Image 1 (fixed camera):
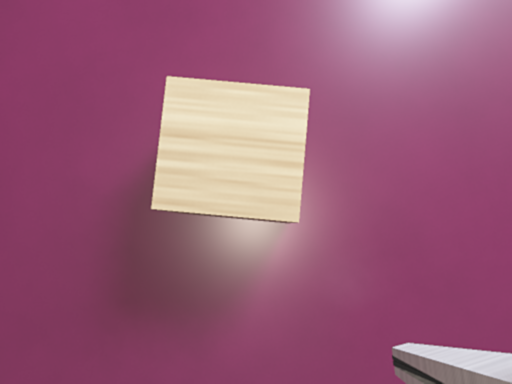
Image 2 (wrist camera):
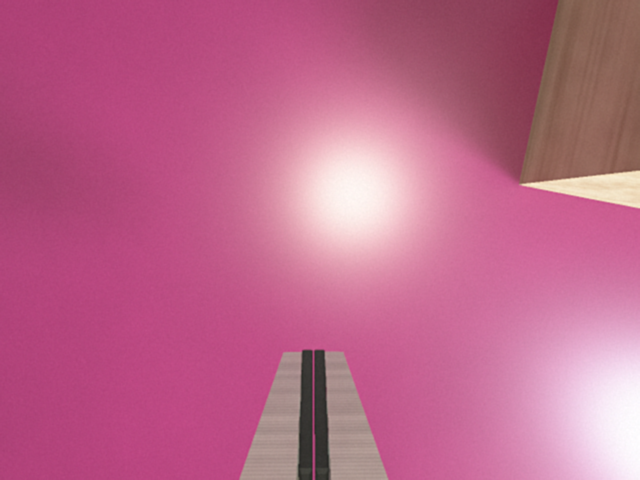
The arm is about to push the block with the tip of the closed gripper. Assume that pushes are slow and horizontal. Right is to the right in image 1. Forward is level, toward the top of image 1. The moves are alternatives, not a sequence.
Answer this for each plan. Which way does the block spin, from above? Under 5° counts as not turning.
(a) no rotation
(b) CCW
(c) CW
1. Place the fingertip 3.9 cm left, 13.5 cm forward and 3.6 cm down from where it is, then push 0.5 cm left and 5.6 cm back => c
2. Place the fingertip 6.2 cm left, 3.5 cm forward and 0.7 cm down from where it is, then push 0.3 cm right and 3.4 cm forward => b
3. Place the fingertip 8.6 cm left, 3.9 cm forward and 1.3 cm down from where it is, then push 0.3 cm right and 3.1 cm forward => c
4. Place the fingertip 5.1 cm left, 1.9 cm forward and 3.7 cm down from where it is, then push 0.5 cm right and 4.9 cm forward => b
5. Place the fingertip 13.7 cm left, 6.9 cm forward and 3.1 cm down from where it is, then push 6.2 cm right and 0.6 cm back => b
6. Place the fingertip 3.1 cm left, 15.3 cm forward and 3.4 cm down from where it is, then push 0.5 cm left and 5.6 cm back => c
